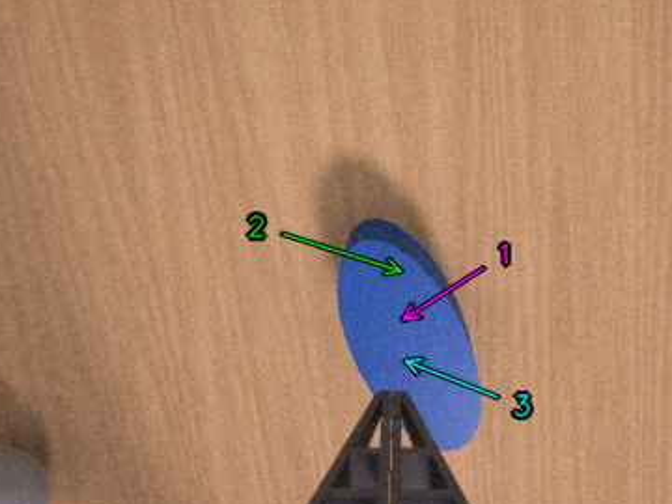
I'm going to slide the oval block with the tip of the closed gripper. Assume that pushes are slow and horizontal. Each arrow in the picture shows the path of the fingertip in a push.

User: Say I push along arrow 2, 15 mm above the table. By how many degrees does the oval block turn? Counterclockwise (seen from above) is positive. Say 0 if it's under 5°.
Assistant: -23
